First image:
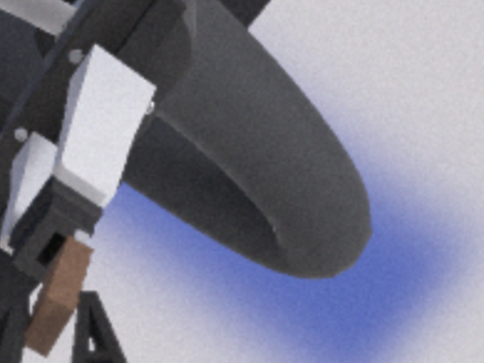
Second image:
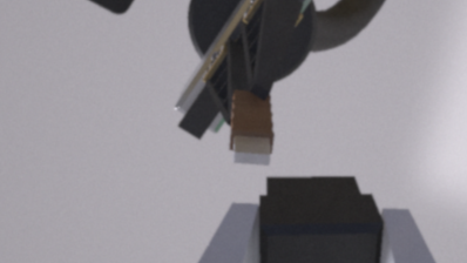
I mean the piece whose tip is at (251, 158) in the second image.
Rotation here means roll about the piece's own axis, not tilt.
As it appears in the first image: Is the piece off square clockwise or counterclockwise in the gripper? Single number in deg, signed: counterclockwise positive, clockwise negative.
-29
